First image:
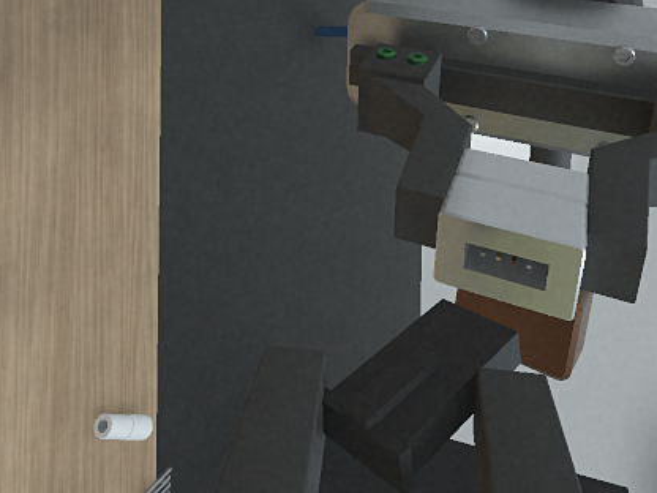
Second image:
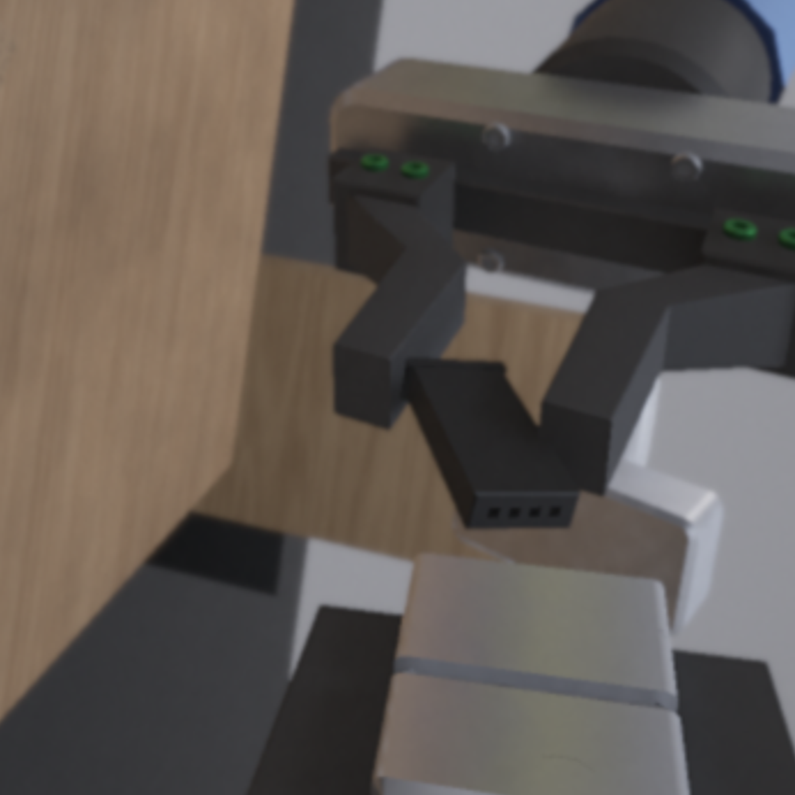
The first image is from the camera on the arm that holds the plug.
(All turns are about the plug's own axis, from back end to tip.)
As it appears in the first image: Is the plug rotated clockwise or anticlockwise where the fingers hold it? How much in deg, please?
Anticlockwise, 10 degrees
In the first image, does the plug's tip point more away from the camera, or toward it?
Away
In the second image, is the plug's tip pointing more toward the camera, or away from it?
Toward
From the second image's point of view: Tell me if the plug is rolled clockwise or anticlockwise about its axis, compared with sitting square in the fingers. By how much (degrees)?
Clockwise, 10 degrees
